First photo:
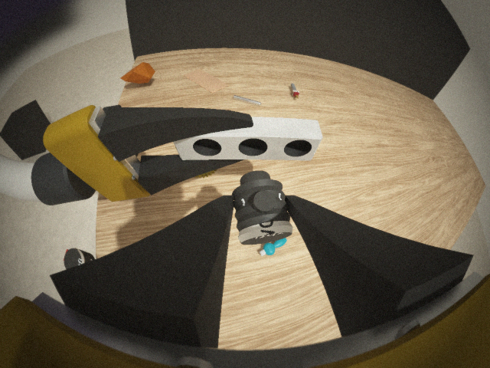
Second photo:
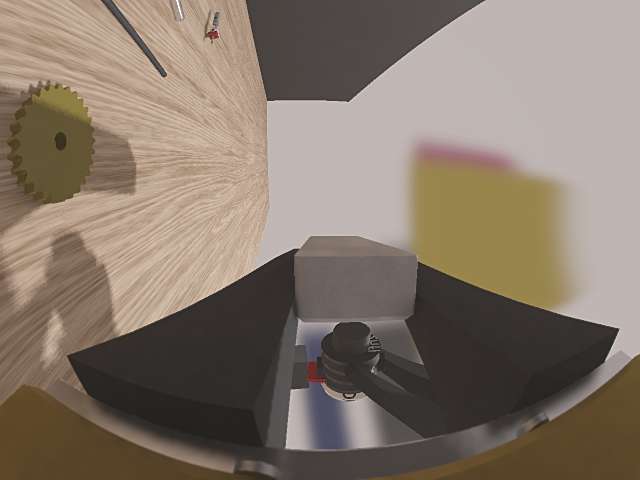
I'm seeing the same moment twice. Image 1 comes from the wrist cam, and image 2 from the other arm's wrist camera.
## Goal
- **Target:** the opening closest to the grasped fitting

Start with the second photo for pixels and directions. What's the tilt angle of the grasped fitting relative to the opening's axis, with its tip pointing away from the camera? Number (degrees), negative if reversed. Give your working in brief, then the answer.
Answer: Tip at (351, 329)
30 mm back along its center line: (349, 368)
If it were straight, that would be at (349, 373)
The difference has a component of 4.0 px away from the camera
At about 0.86 px/mm, that's 4.0 / 0.86 = 4.7 mm
Its rear end leans asin(4.7 / 30) = 9° that way, so its tip points towards the camera
Answer: -9

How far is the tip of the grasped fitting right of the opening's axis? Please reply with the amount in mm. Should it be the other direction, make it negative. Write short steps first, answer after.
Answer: Tip at (351, 329), opening at (343, 277)
Gap along the axis ≈ 30.6 mm
Pushed straight in, it lands at (353, 276)
Its miss has a component of 10.4 px right
Scale that way ≈ 1.88 px/mm
Offset = 10.4 / 1.88 = 5.5 mm
Answer: 5.5
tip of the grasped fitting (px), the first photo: (254, 178)
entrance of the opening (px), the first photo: (253, 147)
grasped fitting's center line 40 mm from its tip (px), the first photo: (265, 234)
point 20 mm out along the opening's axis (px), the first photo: (253, 169)
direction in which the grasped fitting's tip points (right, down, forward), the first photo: [-0.15, -0.89, 0.44]
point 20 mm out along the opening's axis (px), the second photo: (342, 312)
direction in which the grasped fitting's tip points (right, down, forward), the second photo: [0.00, -0.98, -0.22]
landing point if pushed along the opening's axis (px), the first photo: (253, 143)
